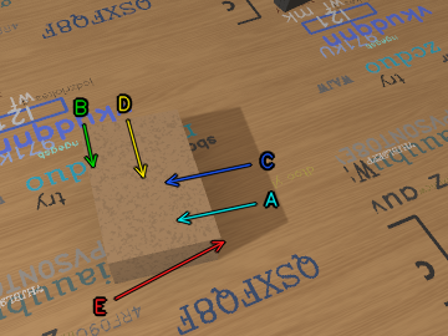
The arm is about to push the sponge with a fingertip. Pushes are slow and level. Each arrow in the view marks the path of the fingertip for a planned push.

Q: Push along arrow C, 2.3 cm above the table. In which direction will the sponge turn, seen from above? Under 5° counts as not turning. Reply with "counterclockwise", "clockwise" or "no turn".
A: no turn
